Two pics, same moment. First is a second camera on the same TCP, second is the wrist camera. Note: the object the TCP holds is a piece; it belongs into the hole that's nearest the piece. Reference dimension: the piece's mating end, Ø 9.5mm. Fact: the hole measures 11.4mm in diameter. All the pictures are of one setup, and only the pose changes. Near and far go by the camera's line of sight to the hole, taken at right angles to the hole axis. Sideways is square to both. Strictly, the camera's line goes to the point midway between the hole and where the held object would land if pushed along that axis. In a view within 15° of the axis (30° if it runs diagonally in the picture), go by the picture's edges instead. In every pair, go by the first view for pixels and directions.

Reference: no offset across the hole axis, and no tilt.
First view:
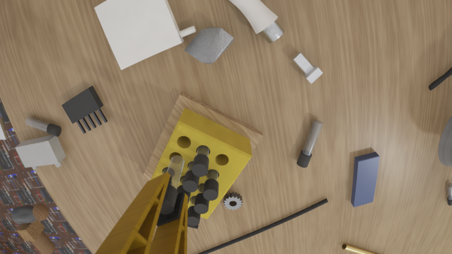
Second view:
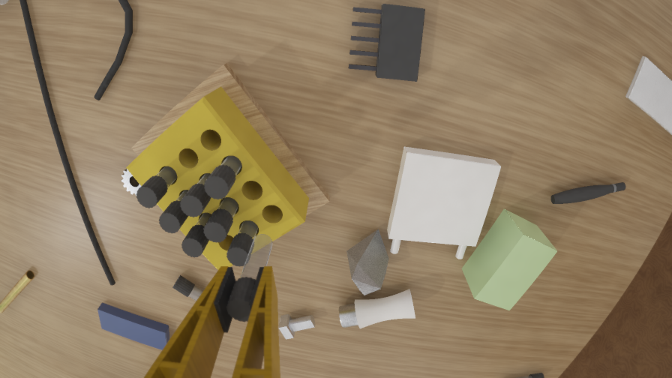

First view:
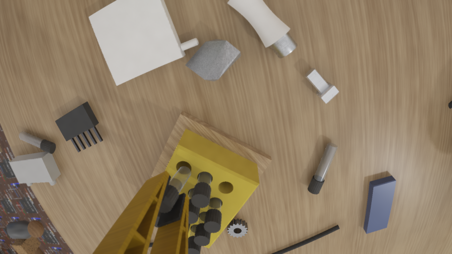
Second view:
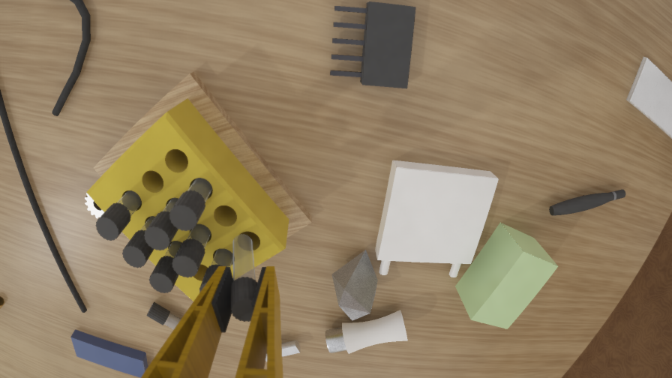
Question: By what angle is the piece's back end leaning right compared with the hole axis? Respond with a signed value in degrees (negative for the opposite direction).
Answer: -8
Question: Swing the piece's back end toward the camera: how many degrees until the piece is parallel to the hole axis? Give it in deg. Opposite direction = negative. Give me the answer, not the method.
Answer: -8
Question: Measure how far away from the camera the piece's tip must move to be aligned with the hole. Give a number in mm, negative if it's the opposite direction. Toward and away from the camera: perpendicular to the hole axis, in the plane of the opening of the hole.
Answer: -2.3
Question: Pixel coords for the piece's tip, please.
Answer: (185,171)
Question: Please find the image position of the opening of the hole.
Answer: (183,167)

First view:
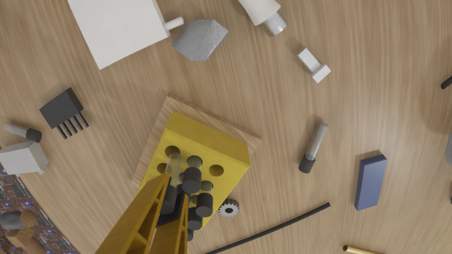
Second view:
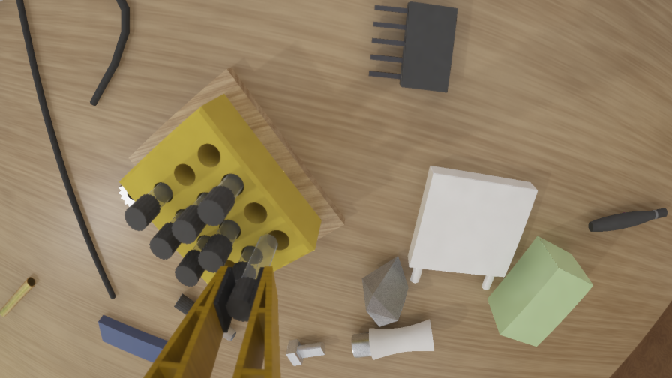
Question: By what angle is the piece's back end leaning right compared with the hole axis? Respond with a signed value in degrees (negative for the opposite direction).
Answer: 0
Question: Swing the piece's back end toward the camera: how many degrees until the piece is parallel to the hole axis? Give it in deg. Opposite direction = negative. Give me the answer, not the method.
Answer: 0
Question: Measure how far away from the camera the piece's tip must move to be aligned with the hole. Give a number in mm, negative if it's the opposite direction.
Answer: -2.8
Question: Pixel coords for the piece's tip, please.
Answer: (176,157)
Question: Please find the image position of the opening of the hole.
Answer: (172,152)

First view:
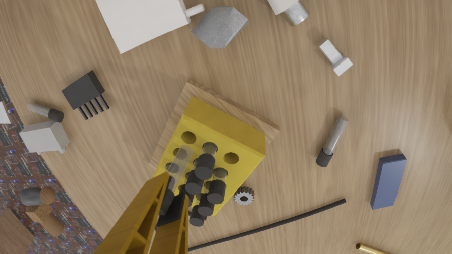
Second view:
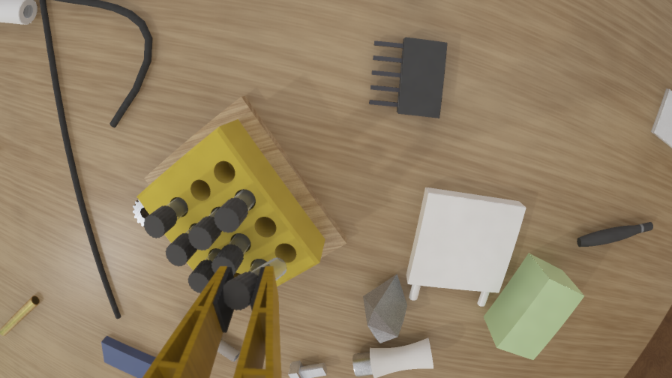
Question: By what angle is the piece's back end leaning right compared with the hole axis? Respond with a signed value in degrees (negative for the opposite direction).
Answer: -5
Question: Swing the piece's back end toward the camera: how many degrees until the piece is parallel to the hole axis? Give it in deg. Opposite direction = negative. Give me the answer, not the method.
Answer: 16
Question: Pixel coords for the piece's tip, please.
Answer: (187,149)
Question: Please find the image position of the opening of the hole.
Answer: (188,137)
